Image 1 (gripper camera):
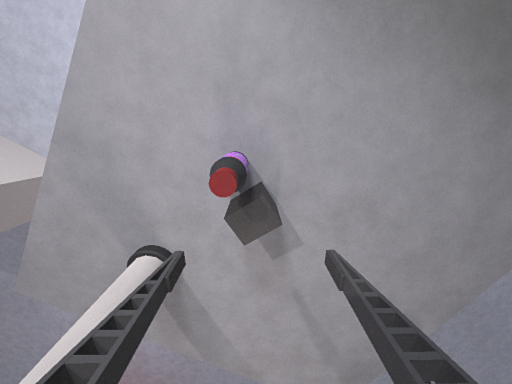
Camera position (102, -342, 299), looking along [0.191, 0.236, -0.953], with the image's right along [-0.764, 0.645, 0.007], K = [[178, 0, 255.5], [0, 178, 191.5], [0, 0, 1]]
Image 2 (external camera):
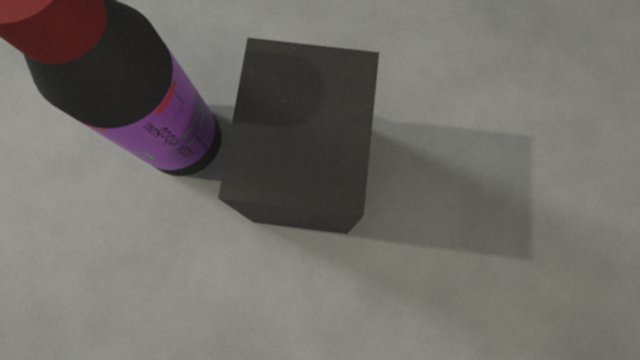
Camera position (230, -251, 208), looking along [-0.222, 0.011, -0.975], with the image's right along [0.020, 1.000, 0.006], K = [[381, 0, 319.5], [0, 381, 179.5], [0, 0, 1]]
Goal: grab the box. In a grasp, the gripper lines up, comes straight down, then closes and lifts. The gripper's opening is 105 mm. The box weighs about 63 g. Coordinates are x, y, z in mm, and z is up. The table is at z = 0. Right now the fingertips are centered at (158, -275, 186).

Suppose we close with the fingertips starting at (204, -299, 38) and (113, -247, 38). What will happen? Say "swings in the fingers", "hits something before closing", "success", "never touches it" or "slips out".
slips out
